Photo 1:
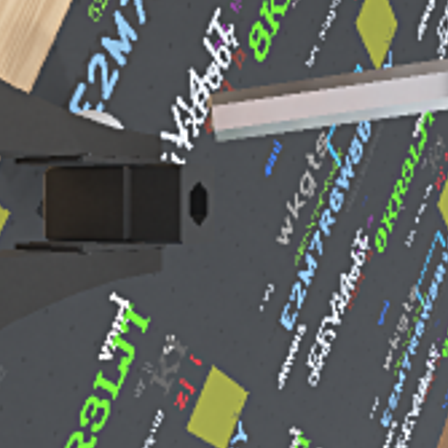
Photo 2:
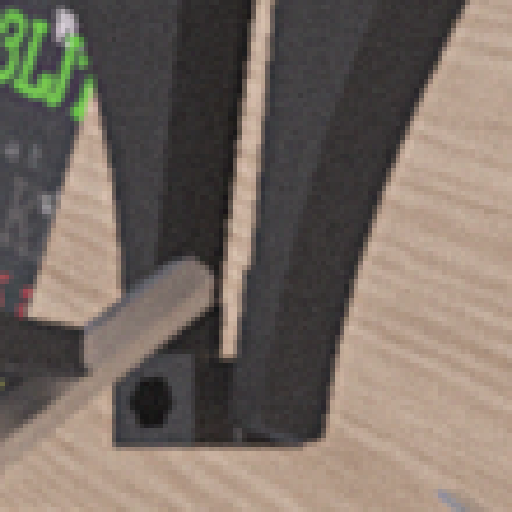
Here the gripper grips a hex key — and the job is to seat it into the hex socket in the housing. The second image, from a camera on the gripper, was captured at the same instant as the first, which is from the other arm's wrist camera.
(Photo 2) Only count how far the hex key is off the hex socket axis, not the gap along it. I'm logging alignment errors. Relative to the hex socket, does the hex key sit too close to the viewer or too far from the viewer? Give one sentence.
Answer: It sits too close to the viewer.
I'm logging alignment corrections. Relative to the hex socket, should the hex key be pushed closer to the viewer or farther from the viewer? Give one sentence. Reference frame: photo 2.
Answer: It should be pushed farther from the viewer.
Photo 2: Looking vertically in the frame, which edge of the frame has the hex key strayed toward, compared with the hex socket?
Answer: The top edge
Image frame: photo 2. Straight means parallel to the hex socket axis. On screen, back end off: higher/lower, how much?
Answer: Lower, 23°
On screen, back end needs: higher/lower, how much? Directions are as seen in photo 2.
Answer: Higher, 23°
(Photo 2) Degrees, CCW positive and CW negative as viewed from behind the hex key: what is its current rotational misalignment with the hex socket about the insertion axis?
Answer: 9°
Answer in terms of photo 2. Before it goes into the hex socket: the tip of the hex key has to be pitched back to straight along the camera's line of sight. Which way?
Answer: Toward the lens
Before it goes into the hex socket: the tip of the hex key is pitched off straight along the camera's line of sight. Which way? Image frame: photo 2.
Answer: Away from the lens
